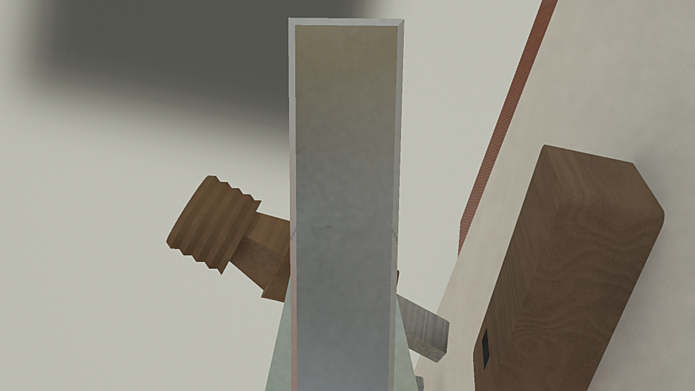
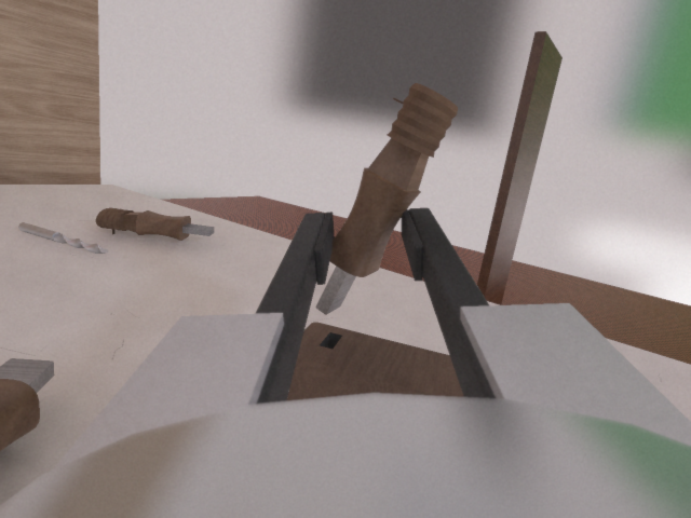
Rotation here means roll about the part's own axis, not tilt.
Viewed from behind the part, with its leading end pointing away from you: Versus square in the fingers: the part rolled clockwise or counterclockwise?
clockwise
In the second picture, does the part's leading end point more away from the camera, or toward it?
away
